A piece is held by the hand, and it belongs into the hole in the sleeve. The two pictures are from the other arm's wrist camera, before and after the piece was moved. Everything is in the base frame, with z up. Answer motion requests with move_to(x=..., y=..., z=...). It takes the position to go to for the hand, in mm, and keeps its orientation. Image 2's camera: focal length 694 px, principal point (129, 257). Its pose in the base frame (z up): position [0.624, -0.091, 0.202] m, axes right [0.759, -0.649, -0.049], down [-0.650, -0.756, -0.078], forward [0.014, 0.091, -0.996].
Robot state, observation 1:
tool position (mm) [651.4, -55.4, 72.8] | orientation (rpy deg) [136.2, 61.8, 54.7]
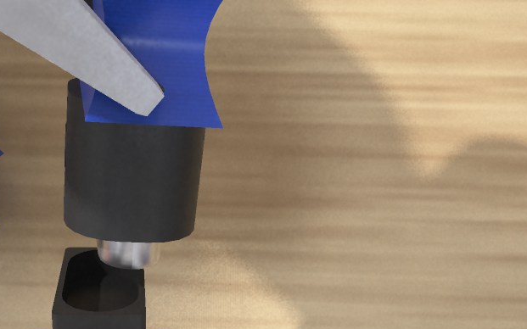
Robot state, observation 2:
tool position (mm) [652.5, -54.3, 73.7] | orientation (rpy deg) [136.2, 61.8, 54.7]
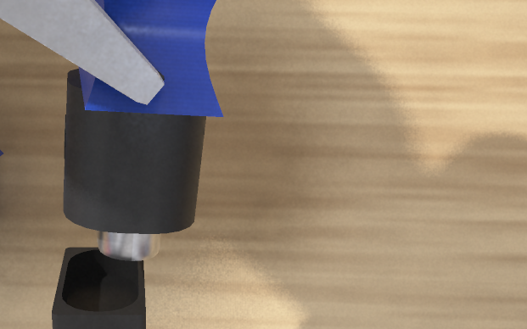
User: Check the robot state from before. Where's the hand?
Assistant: [652.5, -54.3, 73.7]

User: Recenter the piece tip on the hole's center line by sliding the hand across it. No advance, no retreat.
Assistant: move_to(x=647.7, y=-52.7, z=77.6)
